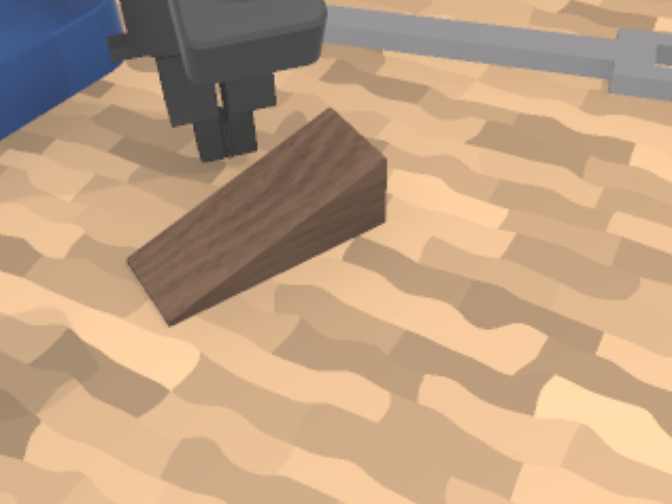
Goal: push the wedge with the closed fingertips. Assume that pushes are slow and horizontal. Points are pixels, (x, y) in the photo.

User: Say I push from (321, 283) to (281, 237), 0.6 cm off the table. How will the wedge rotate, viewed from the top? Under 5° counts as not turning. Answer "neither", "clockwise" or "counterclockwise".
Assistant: clockwise
